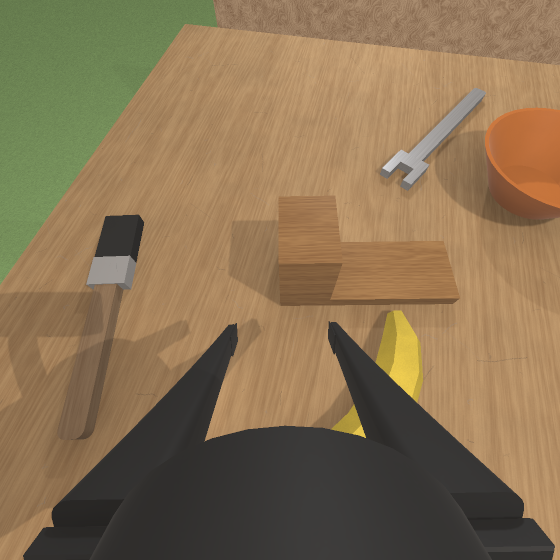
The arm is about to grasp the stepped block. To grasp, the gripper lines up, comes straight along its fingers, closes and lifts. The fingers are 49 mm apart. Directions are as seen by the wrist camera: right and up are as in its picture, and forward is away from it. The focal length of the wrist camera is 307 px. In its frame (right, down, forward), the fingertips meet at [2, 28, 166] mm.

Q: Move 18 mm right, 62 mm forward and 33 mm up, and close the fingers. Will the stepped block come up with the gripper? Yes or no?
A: Yes

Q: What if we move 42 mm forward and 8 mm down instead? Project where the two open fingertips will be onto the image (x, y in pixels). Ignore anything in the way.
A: [246, 334] and [318, 332]
